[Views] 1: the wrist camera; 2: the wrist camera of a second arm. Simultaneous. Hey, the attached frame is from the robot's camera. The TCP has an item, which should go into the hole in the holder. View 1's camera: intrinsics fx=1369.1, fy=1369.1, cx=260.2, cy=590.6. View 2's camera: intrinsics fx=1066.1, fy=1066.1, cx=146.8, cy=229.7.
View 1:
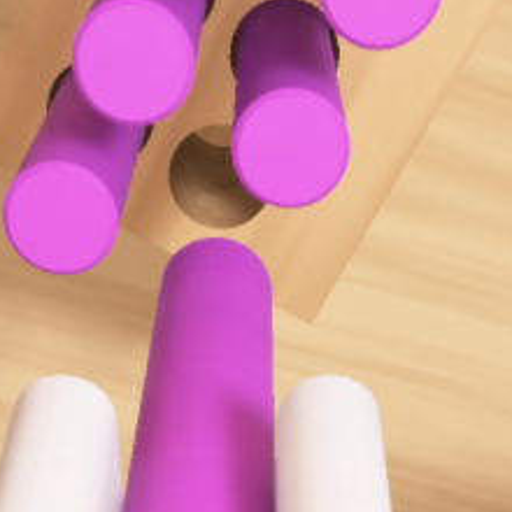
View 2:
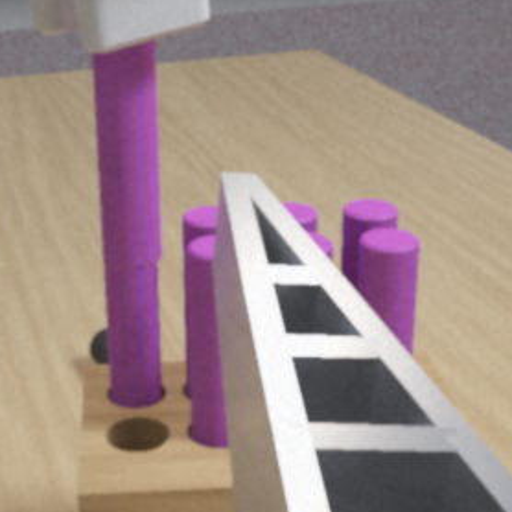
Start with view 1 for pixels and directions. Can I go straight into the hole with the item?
Yes. It's lined up and straight, so guide it straight in.
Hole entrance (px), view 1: (220,177)
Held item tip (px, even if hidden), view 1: (216,289)
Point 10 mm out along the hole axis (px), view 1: (218,202)
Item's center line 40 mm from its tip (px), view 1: (202,480)
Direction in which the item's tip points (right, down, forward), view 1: [0.00, -0.55, 0.84]
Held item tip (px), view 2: (132,259)
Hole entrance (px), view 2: (137,434)
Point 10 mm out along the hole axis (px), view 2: (136,391)
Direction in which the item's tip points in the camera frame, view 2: [0.03, 0.93, 0.37]
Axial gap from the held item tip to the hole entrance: 38.7 mm
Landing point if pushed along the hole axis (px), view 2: (140,435)
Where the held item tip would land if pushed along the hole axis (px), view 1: (224,175)
